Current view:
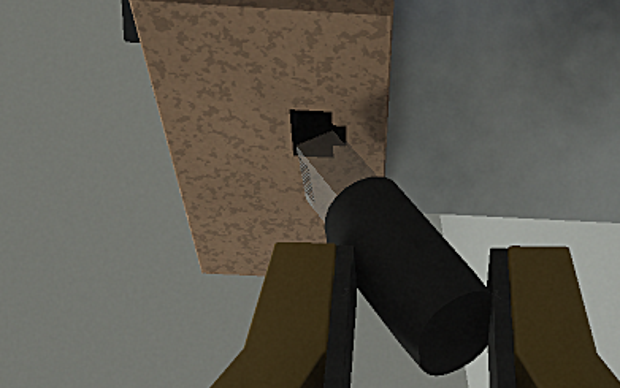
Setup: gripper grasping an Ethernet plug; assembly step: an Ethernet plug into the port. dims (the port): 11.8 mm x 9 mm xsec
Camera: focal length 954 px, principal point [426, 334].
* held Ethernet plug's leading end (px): [318, 164]
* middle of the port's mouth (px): [312, 134]
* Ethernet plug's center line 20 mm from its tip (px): [378, 237]
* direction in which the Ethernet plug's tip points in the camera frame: [-0.52, -0.65, 0.55]
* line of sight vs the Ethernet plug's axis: 44.5 deg
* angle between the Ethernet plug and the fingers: 31.7 deg
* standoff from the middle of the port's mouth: 4.6 mm
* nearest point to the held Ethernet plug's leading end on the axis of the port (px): [310, 156]
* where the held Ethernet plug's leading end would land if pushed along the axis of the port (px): [320, 142]
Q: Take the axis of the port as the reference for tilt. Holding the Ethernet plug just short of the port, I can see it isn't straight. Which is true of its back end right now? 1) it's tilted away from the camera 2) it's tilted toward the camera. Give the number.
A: 2
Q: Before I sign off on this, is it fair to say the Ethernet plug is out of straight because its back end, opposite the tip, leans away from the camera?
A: No
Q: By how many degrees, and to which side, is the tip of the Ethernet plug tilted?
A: 29.6° to the left
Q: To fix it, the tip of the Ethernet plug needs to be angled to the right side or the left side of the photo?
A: It needs to be angled to the right side.
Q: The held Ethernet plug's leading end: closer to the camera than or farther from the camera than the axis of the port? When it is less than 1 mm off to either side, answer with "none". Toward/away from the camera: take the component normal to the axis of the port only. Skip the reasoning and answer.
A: farther
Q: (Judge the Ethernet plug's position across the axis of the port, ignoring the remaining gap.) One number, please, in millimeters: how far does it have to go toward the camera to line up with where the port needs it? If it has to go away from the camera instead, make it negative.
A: +1.9 mm
